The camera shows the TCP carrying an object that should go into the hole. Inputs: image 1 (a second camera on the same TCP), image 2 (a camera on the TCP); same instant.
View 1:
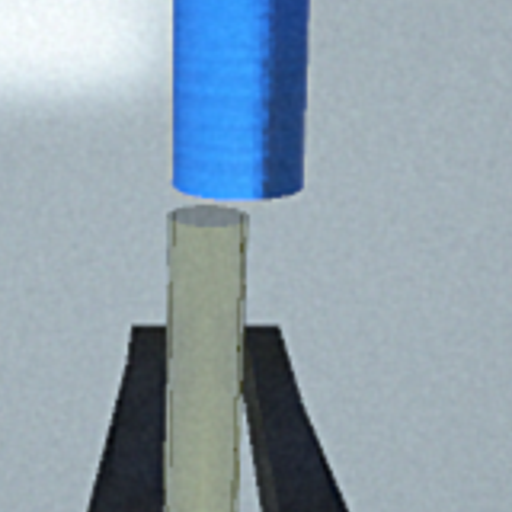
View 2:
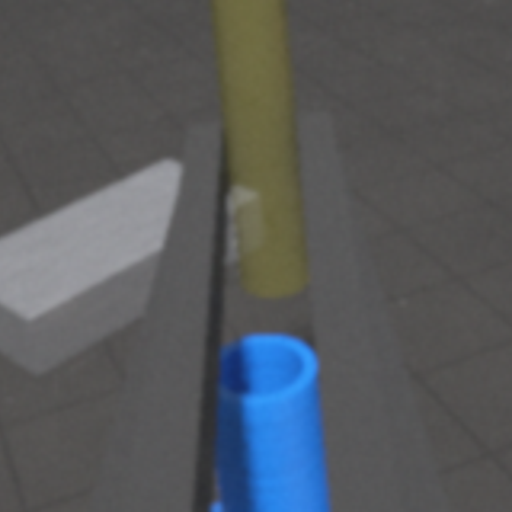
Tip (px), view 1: (208, 215)
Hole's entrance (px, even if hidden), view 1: (237, 184)
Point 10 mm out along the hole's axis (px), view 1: (235, 264)
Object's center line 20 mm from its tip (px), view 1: (204, 355)
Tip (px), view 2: (275, 278)
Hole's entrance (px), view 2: (259, 368)
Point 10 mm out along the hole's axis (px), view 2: (252, 305)
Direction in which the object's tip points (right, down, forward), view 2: [0.10, 0.97, 0.23]
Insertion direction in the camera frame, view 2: [0.11, 0.96, 0.25]
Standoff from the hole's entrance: 6.9 mm
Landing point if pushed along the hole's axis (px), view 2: (280, 319)
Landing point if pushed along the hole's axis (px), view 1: (208, 164)
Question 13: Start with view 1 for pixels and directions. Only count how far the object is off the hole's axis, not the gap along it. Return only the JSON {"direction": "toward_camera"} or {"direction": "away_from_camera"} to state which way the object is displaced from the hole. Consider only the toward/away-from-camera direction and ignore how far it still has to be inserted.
{"direction": "away_from_camera"}
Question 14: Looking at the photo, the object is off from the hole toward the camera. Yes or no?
No
